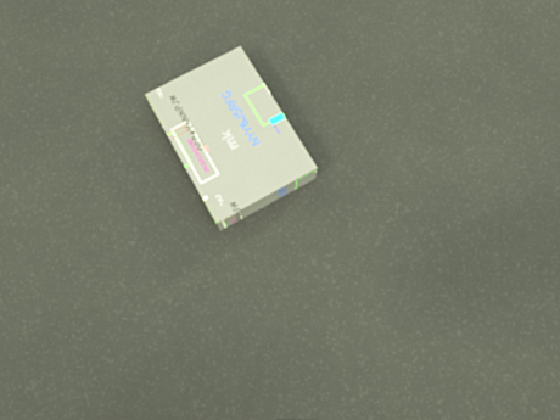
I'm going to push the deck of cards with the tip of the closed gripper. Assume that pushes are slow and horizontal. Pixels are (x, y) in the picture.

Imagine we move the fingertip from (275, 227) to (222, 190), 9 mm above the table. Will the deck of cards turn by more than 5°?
Yes.
